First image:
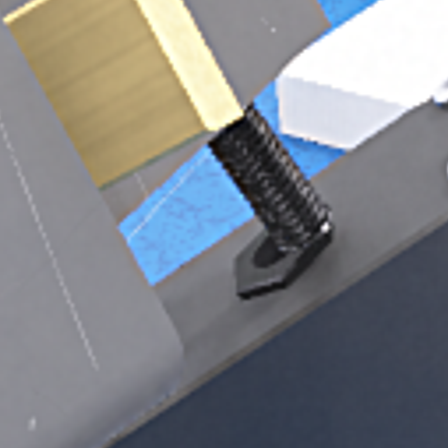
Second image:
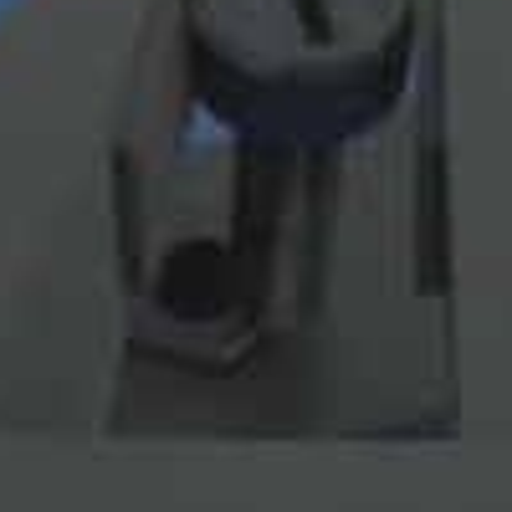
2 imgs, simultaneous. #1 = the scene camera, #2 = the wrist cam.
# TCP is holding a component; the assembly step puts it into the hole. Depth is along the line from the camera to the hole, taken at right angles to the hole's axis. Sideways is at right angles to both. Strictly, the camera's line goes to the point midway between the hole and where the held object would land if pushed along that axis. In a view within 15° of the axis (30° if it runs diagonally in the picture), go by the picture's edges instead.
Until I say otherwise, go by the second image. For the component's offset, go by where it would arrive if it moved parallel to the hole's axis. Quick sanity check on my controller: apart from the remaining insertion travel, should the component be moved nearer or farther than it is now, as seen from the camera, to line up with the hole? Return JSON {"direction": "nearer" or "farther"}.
{"direction": "farther"}

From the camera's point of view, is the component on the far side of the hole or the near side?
The near side

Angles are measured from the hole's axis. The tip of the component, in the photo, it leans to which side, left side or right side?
left

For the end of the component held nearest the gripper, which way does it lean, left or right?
right

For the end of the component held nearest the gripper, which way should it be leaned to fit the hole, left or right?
left

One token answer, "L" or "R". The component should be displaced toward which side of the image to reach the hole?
L

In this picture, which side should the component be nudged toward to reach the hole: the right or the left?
It should be nudged toward the left.

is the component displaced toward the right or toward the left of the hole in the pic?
toward the right
